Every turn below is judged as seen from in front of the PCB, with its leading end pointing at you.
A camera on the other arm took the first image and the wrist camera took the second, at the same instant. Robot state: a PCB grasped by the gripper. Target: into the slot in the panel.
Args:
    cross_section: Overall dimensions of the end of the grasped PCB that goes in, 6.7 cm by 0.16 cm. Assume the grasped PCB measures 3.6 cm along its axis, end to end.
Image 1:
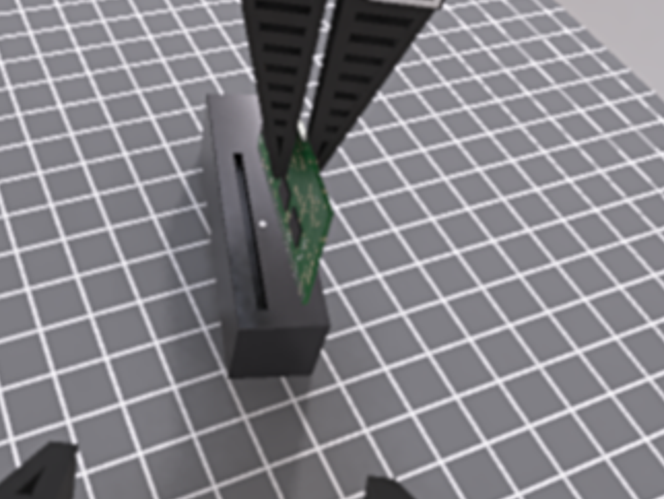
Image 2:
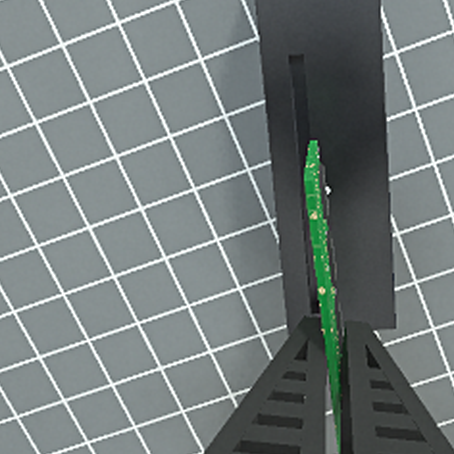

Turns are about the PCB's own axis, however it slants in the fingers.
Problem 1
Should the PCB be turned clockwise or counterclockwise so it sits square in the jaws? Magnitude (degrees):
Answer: counterclockwise, 13 deg
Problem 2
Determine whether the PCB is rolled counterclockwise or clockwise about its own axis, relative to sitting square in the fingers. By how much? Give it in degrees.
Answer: clockwise, 13 deg
